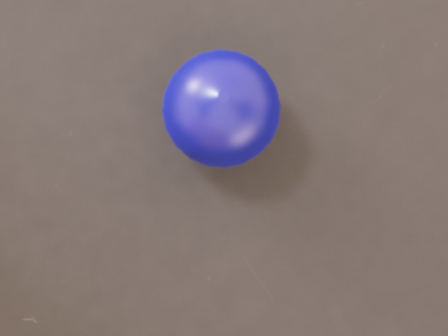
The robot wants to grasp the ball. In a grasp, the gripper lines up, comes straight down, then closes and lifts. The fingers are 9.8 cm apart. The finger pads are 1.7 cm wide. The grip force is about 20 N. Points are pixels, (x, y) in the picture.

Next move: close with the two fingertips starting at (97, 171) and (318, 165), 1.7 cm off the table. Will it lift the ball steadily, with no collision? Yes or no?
No
